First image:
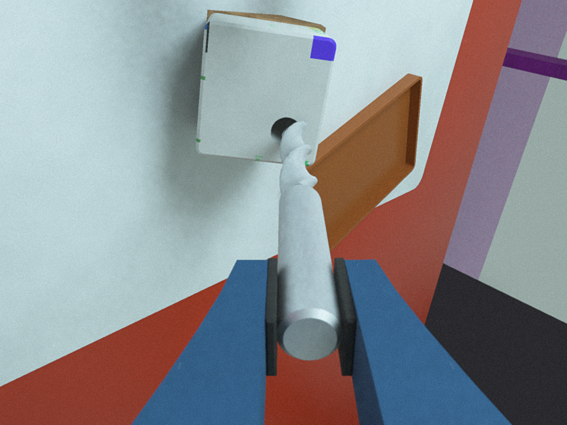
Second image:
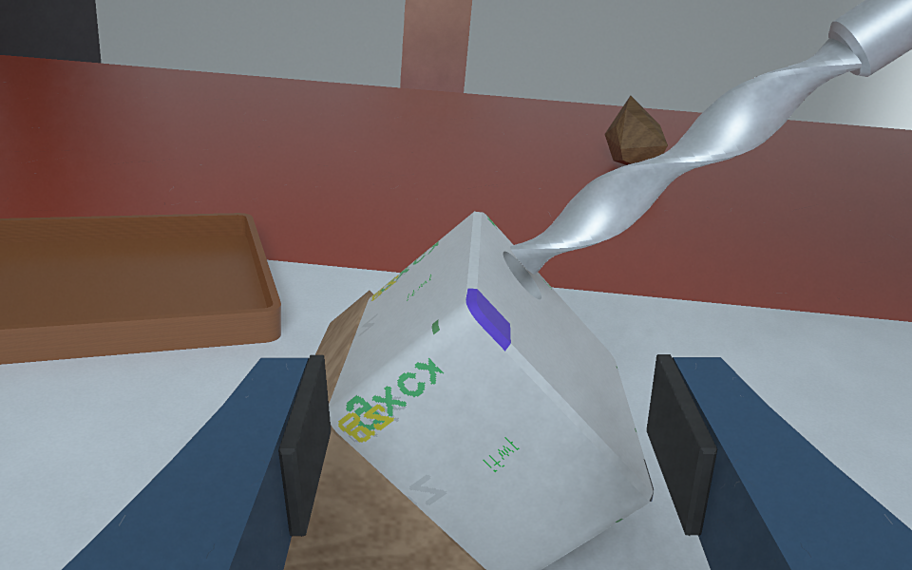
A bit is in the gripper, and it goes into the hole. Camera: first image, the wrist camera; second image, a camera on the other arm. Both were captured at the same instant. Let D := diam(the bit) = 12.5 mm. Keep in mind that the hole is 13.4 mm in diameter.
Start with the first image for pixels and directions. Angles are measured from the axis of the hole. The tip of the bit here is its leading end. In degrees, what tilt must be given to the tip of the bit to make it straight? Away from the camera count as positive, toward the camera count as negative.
-2°

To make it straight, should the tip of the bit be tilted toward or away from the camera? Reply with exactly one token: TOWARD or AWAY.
TOWARD
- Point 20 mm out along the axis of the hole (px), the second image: (594, 219)
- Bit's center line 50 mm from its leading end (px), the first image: (297, 173)
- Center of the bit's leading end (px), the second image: (523, 260)

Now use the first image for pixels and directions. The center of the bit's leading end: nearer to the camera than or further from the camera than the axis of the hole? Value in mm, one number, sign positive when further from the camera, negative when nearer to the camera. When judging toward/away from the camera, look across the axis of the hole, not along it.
0
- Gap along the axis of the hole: 3 mm
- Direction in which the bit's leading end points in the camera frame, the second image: [-0.80, 0.53, 0.27]
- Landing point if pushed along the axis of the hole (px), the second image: (513, 268)
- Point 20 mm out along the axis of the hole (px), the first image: (290, 147)

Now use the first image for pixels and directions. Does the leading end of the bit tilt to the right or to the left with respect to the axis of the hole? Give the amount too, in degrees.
Right, 5°

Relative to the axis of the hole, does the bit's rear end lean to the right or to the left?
Left
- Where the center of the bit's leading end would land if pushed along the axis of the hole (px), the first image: (293, 128)
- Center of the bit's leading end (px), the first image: (294, 130)
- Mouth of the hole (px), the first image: (285, 132)
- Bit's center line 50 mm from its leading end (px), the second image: (731, 125)
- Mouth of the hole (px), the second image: (522, 275)

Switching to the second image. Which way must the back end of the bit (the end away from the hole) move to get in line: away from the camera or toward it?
Toward it

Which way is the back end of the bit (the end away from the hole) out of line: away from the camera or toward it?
Away from the camera
